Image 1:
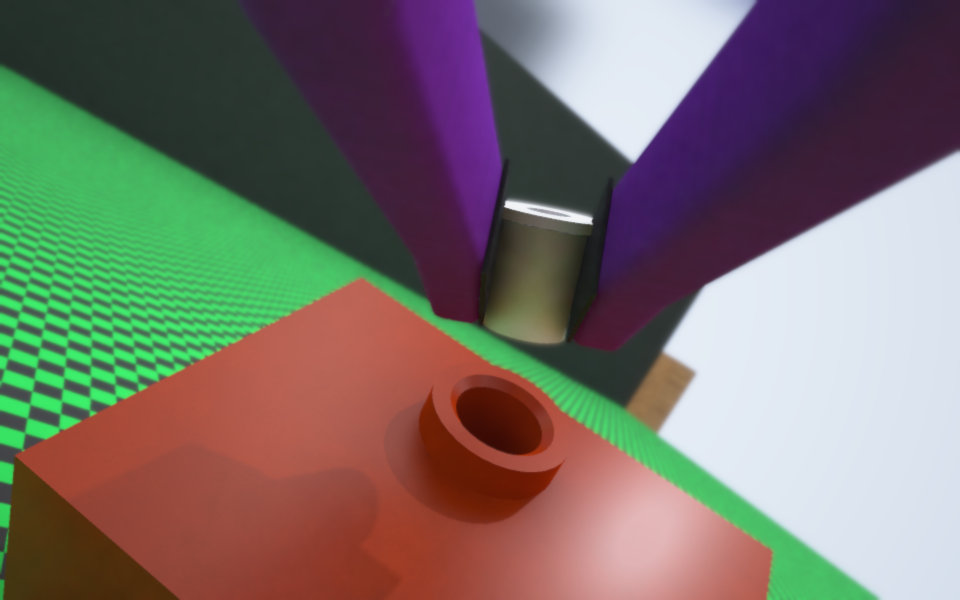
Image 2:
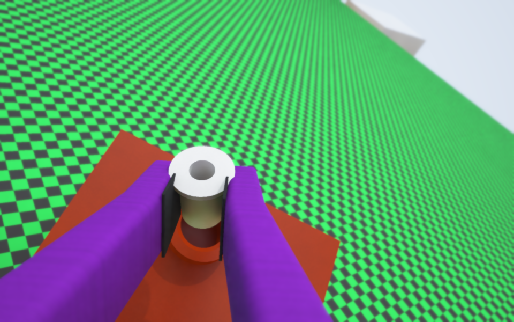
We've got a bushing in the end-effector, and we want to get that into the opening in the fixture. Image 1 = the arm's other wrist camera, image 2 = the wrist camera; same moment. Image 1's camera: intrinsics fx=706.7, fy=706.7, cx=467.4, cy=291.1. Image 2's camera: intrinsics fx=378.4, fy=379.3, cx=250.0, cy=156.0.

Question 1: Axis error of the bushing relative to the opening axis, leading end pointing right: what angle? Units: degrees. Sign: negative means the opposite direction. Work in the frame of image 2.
12
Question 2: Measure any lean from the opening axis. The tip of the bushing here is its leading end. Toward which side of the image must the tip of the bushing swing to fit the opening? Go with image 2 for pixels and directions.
Left
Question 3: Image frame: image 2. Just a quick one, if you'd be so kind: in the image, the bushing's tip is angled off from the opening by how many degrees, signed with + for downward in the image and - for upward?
+17°
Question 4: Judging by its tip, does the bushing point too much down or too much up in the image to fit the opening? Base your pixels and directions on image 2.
down
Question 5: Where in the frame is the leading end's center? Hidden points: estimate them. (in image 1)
[523, 329]
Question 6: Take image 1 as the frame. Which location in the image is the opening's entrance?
[503, 413]
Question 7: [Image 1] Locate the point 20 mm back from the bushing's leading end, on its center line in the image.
[545, 229]
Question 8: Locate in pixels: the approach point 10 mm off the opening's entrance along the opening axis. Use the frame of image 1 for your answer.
[522, 377]
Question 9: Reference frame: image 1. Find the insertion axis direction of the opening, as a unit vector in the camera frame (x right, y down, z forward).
[-0.37, 0.79, 0.49]
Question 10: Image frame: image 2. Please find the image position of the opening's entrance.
[204, 223]
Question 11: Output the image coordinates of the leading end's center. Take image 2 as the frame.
[203, 209]
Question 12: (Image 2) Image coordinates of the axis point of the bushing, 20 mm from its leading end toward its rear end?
[202, 176]
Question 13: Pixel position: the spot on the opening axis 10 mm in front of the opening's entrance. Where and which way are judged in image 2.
[209, 217]
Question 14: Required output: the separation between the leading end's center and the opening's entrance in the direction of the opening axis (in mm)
21 mm
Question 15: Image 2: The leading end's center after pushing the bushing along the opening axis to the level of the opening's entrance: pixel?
[194, 223]
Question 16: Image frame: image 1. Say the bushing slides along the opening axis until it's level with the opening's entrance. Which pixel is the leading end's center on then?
[483, 406]
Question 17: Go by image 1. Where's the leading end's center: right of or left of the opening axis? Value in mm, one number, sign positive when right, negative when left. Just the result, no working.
-4
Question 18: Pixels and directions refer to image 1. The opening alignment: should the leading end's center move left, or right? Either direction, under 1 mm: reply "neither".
Right
